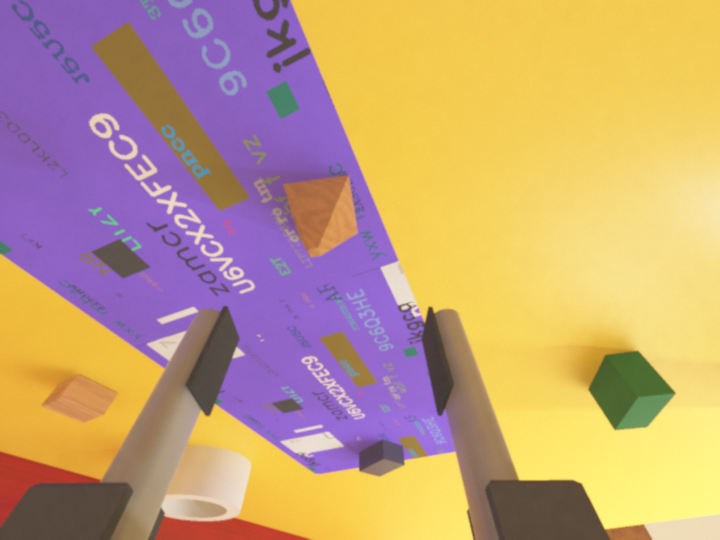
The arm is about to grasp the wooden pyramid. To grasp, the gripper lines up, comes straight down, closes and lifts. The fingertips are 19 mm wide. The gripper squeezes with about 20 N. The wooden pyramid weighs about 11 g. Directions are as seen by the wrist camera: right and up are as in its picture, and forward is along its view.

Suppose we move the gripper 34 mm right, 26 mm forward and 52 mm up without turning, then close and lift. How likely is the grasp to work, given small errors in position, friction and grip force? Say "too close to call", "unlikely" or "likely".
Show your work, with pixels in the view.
Open fingertips: [329, 201] and [483, 202]
Their height above the table: 19 mm
Way in: a finger hits the wooden pyramid at [323, 235].
Answer: unlikely

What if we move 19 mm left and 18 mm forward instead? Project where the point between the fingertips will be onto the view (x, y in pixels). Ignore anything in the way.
[290, 315]

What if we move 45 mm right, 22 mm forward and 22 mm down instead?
[433, 362]

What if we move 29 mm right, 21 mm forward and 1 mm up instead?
[398, 313]

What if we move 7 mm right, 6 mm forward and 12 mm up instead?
[348, 291]
